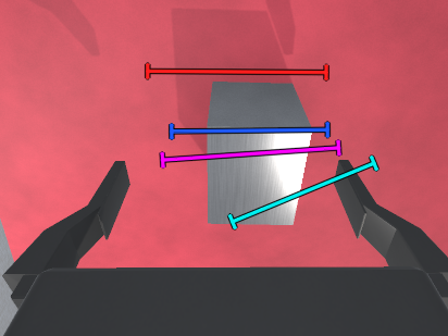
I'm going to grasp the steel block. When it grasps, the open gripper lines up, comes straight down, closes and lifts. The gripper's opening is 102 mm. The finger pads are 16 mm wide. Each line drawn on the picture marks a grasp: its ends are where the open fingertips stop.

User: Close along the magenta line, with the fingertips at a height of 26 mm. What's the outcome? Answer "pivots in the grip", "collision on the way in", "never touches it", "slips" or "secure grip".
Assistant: secure grip
